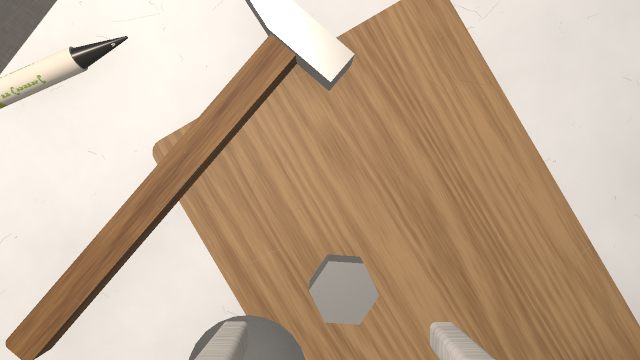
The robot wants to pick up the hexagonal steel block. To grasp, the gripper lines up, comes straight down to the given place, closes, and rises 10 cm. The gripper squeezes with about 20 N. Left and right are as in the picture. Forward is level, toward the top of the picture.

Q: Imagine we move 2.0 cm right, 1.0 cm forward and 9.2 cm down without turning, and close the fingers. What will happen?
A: A finger catches its edge, and pushes it aside.

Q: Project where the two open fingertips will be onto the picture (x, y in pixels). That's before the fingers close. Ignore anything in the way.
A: (306, 257) and (415, 258)

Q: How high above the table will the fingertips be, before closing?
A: 1.0 cm
